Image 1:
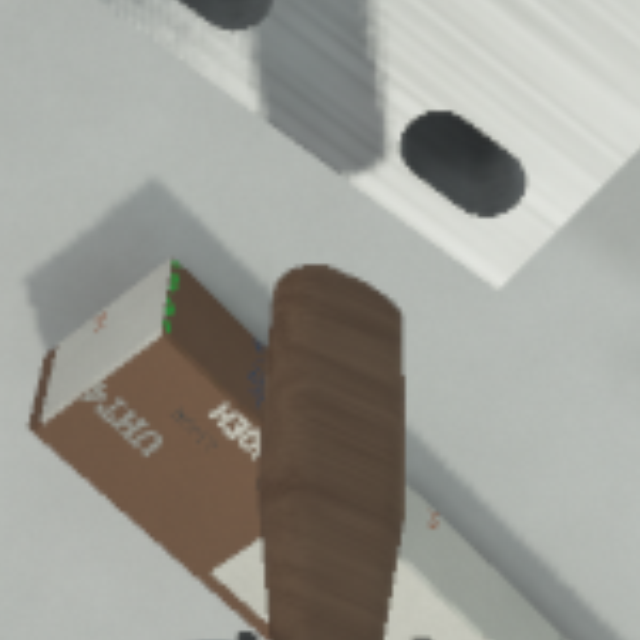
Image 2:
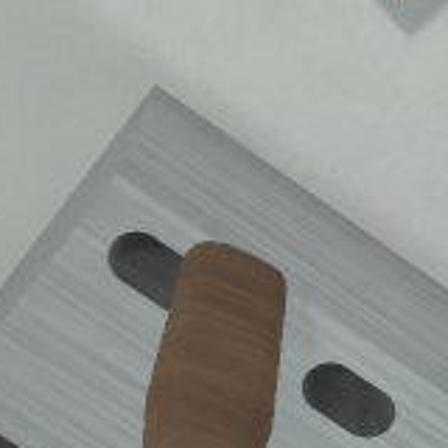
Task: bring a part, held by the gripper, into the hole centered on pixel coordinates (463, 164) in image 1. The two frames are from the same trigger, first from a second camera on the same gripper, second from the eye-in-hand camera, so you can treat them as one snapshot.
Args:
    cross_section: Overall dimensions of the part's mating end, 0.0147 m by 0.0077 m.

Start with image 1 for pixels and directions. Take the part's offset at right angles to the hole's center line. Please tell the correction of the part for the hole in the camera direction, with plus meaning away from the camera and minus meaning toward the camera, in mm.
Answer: -7.4 mm
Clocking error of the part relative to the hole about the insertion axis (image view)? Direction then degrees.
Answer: CCW 12 deg
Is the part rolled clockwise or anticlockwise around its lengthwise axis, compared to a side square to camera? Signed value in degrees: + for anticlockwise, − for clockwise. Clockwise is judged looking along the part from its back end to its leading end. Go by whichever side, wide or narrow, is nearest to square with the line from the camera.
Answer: -26
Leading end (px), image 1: [339, 290]
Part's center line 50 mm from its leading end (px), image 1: [327, 582]
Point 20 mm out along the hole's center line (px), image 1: [468, 257]
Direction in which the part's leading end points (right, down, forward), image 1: [0.03, -0.60, 0.80]
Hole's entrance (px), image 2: [157, 272]
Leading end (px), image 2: [237, 264]
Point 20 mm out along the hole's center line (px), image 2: [136, 338]
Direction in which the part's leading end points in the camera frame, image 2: [0.00, -0.32, 0.95]
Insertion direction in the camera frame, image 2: [0.00, -0.32, 0.95]
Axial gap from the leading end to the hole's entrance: 14.2 mm
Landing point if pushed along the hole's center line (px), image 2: [245, 221]
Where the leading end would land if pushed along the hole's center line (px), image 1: [341, 225]
